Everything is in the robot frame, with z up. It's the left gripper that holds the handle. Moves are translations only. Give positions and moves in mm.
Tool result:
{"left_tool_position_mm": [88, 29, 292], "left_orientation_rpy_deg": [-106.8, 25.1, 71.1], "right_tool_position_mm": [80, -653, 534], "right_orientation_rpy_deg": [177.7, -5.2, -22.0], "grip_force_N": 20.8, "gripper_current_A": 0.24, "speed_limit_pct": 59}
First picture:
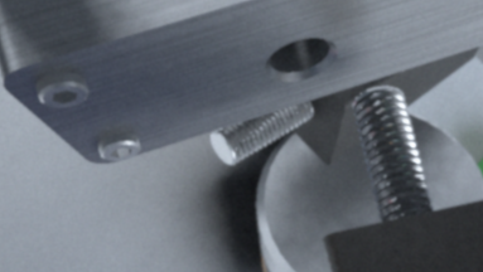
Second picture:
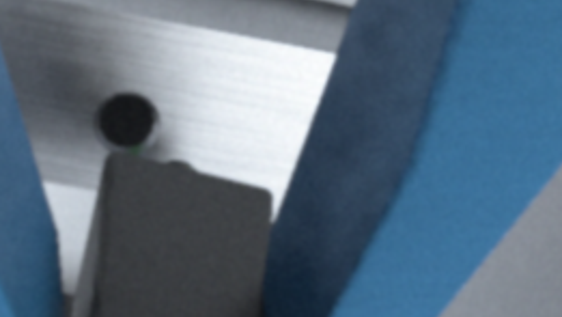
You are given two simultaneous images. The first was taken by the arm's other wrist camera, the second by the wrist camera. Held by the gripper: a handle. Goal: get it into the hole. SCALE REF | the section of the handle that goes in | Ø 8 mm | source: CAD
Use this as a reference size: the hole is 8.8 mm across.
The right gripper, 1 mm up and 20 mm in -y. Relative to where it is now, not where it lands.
[0, -20, 1]
